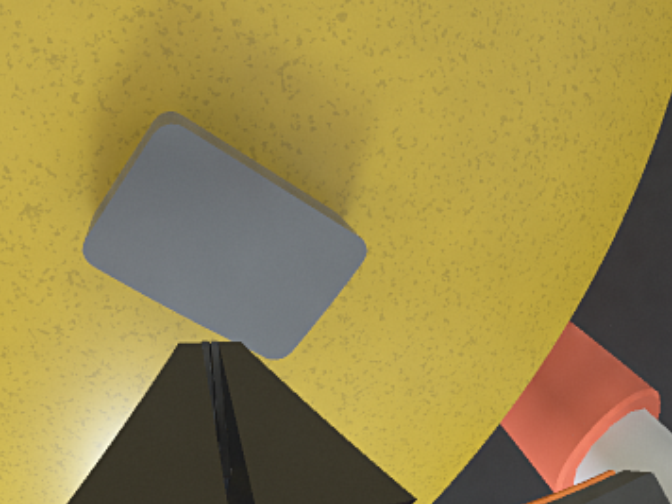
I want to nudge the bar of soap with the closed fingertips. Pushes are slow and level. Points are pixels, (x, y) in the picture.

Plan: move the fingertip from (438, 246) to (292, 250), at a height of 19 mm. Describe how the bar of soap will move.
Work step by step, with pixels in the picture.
In the picture, it goes mostly left.
The center of mass is at (225, 240). Projected to the push's height, it's at (227, 248).
The push's line passes through the center of mass.
Pushing left, through the center of mass, slides it with almost no turn.
Answer: It slides along with almost no turn.
